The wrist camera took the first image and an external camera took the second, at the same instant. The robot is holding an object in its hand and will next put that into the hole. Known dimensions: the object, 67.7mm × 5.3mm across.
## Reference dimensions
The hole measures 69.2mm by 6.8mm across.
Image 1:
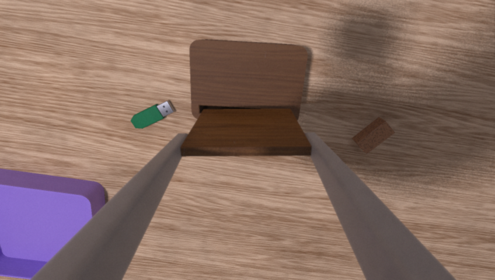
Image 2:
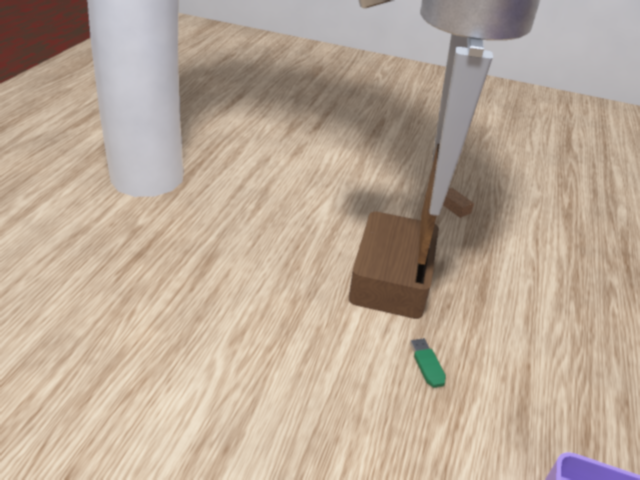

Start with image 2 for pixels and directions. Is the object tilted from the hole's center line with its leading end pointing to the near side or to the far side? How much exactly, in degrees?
0.0°
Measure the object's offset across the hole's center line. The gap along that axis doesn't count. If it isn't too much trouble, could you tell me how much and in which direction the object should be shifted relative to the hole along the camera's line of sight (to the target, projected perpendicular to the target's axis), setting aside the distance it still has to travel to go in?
5 mm toward the camera
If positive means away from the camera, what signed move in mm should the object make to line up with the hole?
-5 mm
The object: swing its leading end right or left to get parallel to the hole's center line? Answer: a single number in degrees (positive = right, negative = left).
0.0
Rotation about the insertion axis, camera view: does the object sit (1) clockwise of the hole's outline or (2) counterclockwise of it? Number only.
2
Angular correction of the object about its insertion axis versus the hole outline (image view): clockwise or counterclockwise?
clockwise
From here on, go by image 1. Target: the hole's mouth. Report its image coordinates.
(240, 111)
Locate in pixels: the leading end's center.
(246, 112)
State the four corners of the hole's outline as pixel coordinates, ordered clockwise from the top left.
(199, 105), (281, 110), (280, 117), (199, 113)
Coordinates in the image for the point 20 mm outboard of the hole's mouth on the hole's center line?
(239, 119)
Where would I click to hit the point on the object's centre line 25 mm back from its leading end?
(246, 122)
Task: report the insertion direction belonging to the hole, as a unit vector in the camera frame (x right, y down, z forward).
[0.01, -0.39, 0.92]
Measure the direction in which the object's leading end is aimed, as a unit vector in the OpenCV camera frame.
[0.01, -0.39, 0.92]
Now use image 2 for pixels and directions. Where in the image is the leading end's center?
(422, 237)
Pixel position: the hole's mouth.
(423, 256)
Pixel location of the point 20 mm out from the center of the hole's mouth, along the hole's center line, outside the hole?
(428, 237)
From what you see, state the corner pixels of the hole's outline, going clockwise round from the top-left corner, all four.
(423, 231), (431, 232), (423, 283), (415, 282)
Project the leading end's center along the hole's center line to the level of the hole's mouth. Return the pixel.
(419, 251)
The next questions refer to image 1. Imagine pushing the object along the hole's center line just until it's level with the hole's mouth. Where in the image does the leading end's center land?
(247, 107)
